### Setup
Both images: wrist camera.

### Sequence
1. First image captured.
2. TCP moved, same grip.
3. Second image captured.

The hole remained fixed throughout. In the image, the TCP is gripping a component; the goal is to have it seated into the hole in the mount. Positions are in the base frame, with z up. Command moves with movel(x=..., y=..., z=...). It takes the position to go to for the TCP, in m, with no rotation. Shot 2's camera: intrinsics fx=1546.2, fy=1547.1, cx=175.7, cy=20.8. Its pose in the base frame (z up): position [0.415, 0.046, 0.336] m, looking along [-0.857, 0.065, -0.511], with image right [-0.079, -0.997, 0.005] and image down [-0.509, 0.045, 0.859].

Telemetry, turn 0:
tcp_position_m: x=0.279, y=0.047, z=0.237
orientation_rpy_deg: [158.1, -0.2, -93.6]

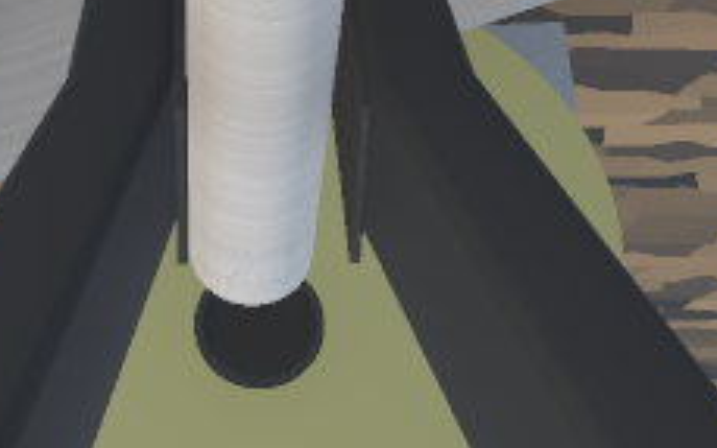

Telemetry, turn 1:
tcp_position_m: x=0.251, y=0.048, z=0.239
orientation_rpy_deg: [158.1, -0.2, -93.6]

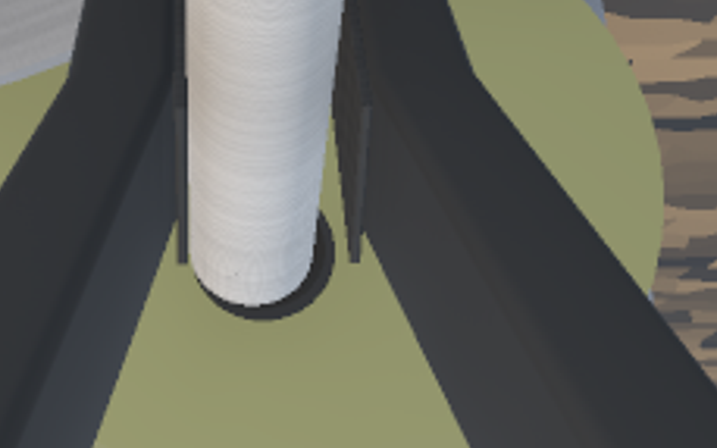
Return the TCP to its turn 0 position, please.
movel(x=0.279, y=0.047, z=0.237)
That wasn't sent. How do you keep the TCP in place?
movel(x=0.251, y=0.048, z=0.239)
